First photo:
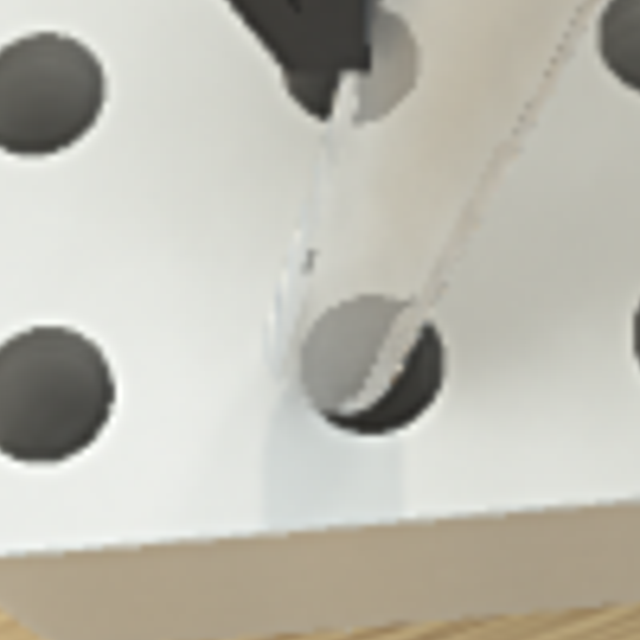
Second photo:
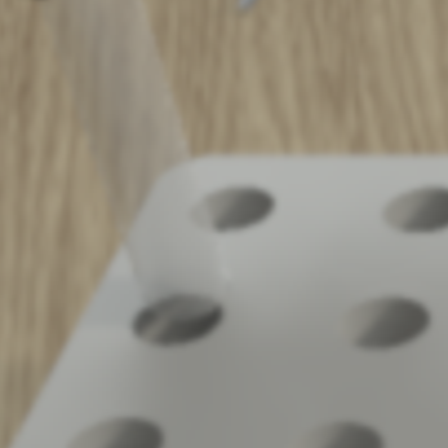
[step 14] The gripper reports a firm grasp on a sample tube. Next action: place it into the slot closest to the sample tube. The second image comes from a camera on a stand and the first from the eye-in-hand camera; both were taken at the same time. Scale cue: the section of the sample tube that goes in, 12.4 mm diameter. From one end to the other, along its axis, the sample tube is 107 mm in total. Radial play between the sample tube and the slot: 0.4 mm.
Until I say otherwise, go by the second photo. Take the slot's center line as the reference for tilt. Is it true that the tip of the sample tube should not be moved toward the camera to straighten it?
No
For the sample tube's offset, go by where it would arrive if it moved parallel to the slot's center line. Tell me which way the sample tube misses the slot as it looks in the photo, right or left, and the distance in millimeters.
Right, 2.2 millimeters
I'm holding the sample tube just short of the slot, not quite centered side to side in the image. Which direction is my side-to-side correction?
Leftward.
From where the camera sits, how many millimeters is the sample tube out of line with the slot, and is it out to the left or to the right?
2.2 mm, to the right
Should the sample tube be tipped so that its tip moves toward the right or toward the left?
Its tip should move toward the left.
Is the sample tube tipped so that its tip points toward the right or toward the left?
Its tip points toward the right.
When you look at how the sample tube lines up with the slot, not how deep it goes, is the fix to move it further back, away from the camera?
No
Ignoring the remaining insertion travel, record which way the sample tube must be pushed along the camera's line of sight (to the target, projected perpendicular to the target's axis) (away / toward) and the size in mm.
Toward, 2.7 mm
